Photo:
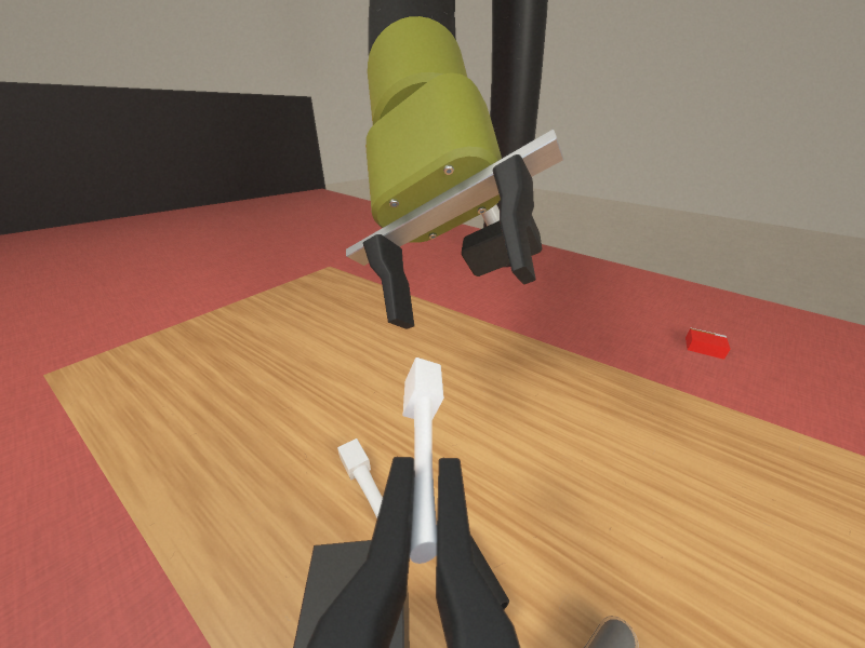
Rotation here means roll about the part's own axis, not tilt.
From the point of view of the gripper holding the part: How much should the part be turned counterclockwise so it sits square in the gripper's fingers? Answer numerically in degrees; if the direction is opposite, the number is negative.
22
